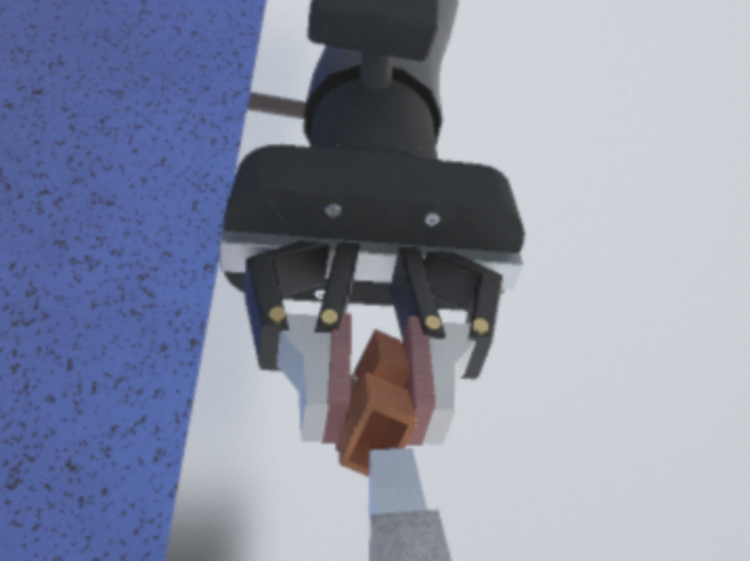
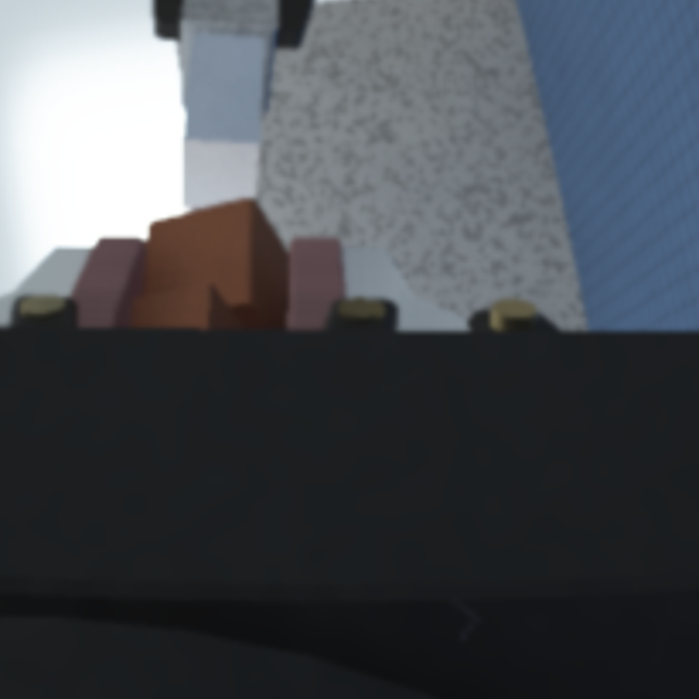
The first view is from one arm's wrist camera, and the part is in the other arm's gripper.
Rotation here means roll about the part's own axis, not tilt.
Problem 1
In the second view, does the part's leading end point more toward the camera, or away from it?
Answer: Away
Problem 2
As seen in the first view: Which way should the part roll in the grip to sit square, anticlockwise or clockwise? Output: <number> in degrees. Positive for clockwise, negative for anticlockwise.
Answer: -21
